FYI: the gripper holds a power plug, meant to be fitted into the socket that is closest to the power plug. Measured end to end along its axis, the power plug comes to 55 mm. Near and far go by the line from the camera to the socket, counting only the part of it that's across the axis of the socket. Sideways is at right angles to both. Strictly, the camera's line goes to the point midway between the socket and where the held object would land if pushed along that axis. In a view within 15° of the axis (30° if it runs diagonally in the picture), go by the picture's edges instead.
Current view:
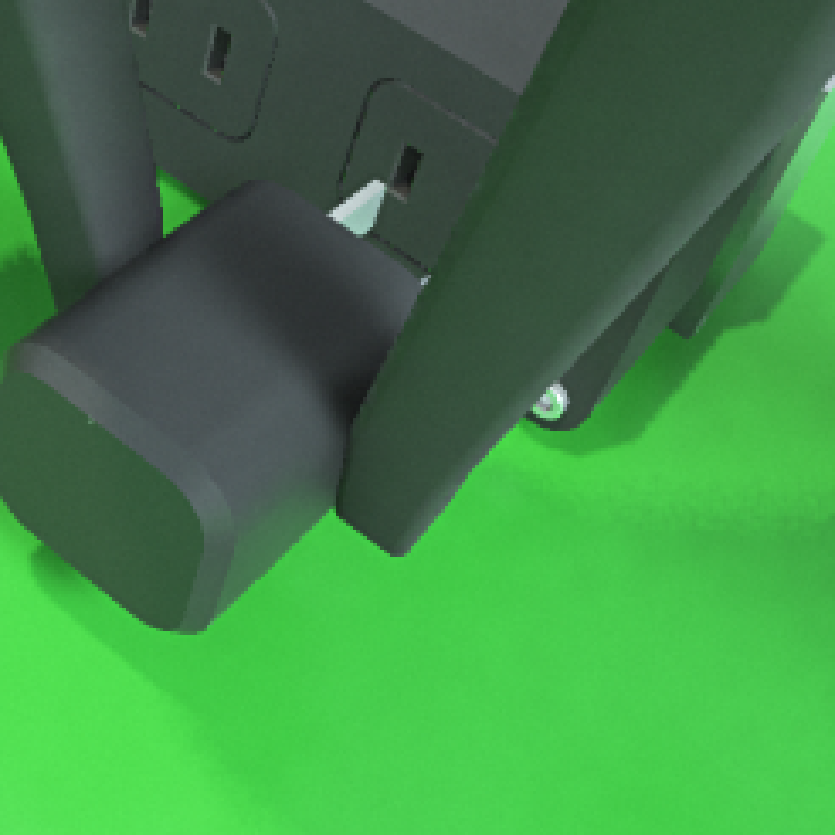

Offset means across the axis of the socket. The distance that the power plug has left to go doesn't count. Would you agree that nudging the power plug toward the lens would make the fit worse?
Yes
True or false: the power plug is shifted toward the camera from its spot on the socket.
True
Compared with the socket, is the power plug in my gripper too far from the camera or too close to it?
It's too close to the camera.
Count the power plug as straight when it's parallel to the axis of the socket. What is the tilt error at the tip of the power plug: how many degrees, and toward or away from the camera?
2° toward the camera
